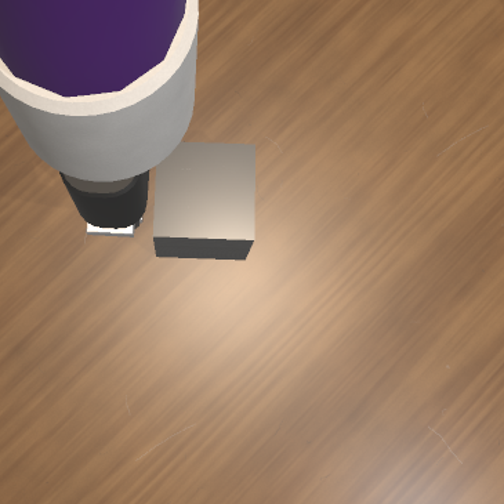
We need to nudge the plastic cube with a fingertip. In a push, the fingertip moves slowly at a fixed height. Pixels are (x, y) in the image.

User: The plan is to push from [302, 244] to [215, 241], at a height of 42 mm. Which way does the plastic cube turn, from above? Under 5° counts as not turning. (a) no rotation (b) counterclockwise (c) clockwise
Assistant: c

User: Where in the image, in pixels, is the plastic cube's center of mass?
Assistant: [203, 203]
